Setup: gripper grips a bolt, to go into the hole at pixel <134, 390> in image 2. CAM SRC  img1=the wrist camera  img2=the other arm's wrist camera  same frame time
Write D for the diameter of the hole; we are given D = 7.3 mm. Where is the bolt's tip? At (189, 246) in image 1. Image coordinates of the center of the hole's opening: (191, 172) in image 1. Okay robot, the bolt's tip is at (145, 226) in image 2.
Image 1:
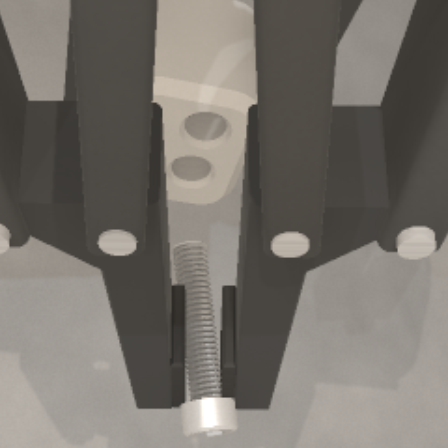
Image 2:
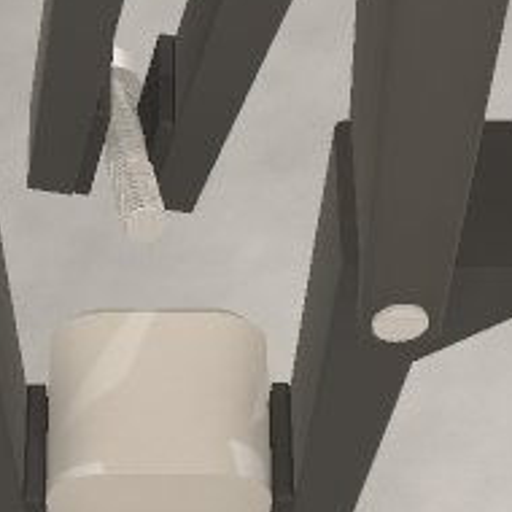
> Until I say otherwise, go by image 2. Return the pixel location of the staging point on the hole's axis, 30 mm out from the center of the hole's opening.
(135, 194)
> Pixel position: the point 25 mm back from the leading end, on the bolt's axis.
(113, 108)
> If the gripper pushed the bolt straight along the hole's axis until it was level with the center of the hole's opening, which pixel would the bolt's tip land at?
(145, 365)
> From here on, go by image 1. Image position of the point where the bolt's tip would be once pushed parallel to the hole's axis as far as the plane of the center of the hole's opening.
(190, 150)
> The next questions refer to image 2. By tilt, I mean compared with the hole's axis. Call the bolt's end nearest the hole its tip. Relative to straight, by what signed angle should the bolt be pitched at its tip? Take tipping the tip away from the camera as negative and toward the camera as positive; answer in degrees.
-14°
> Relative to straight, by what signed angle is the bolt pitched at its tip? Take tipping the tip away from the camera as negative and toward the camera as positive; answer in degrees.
+14°
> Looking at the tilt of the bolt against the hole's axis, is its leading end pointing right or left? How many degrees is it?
right, 10°
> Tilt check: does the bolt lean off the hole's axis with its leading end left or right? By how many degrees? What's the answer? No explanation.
right, 10°
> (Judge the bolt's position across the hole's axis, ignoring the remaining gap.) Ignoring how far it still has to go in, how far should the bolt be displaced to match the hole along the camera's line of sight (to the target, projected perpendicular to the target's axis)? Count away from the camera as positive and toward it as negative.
+6 mm
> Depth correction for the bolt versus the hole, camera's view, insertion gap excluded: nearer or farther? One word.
farther
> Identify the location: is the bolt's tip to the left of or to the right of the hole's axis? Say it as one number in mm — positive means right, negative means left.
+1
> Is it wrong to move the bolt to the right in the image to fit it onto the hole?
Yes
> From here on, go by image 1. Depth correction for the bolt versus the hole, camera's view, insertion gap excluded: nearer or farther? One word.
farther
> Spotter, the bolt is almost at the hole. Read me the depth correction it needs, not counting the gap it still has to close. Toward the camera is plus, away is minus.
-6 mm
